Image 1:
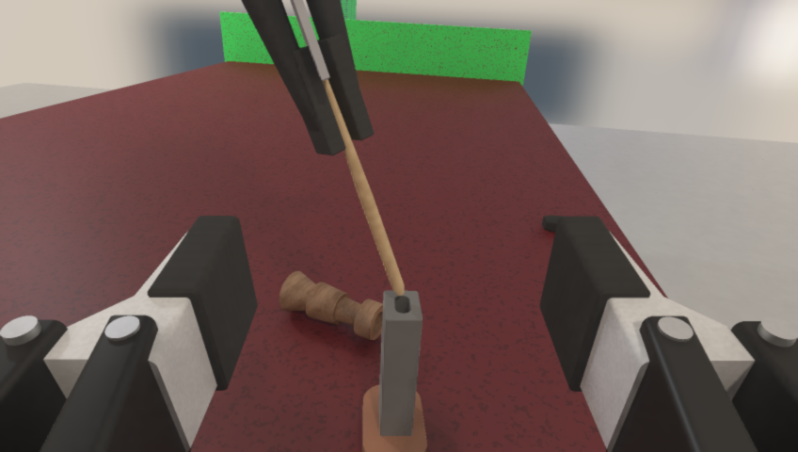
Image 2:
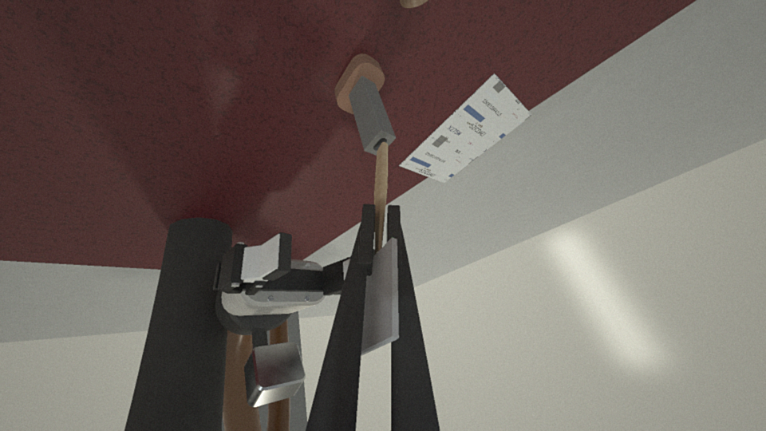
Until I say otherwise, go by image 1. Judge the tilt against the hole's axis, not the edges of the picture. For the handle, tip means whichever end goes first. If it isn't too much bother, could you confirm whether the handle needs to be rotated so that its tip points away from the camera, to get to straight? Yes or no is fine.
No
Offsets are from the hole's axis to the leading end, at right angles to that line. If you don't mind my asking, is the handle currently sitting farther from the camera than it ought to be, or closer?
farther
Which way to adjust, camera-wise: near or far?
Near.
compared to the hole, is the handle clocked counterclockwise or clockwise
counterclockwise
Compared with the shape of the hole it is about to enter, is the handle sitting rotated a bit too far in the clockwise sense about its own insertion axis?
No
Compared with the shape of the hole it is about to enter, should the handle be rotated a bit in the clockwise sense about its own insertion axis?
Yes
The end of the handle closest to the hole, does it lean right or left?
It leans right.
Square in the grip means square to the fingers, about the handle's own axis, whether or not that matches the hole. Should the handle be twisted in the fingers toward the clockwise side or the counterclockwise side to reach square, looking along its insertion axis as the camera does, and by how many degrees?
the counterclockwise side, 26.8 degrees
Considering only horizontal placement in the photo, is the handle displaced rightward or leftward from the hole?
It's displaced leftward.
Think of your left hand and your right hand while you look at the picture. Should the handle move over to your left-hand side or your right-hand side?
It should move over to the right-hand side.
